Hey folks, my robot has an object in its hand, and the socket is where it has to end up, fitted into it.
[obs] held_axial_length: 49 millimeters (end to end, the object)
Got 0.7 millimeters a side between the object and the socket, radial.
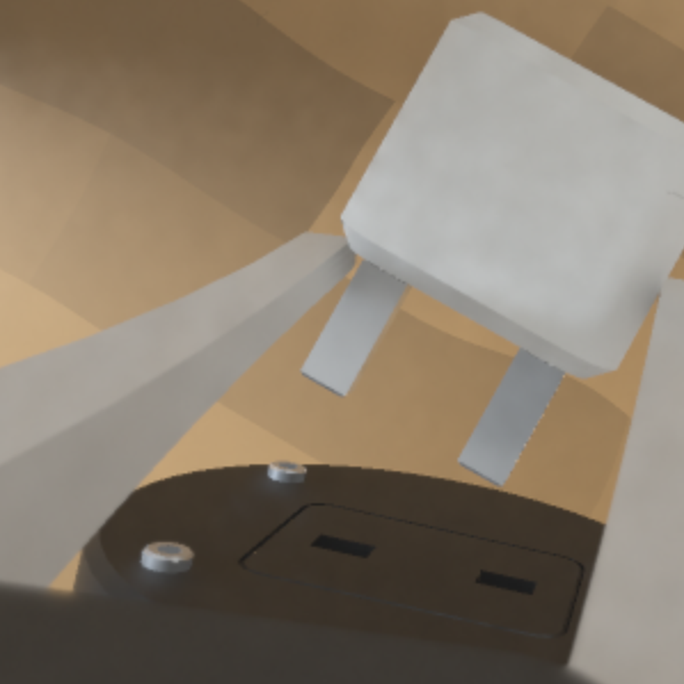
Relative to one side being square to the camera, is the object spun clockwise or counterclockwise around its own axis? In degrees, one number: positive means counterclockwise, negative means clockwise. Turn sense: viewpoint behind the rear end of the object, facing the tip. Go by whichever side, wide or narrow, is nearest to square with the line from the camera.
-6.0
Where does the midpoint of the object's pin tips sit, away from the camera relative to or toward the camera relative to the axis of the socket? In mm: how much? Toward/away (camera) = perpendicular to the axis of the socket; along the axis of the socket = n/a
toward, 11 mm
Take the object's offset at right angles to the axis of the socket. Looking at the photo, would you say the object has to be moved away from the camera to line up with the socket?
Yes
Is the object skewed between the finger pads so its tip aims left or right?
left
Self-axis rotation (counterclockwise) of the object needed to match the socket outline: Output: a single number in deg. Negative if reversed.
0.0
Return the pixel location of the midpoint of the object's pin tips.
(402, 428)
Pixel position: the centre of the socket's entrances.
(424, 564)
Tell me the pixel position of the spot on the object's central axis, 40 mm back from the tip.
(562, 143)
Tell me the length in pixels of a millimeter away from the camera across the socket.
2.5
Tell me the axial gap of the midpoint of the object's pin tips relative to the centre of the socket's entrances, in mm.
19 mm
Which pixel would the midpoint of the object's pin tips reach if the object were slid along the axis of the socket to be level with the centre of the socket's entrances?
(368, 586)
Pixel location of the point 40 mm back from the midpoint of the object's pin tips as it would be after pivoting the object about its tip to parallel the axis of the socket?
(472, 109)
